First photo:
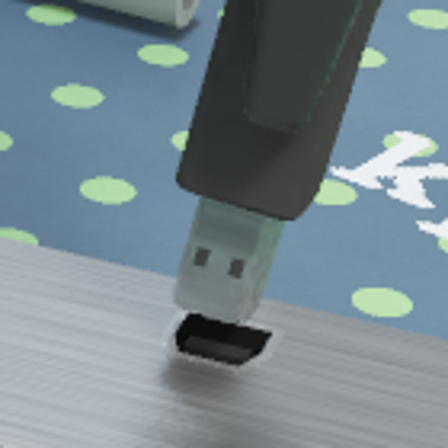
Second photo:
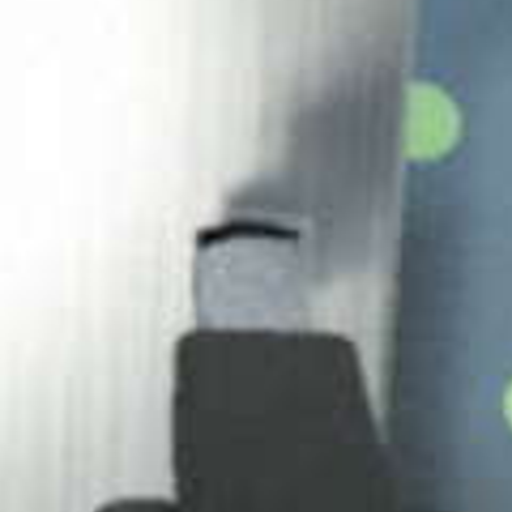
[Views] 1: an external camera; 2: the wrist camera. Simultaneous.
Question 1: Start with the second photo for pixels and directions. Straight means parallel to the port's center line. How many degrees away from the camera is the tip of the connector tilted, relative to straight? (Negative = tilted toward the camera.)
-5°
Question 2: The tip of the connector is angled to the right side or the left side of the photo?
It is angled to the left side.
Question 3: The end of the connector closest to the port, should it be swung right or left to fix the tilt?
It should be swung right.
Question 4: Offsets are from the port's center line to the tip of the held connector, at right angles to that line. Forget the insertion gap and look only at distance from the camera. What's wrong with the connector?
Too close to the camera.
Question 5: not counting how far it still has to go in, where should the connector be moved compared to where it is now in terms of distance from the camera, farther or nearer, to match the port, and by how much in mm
farther, 1.3 mm
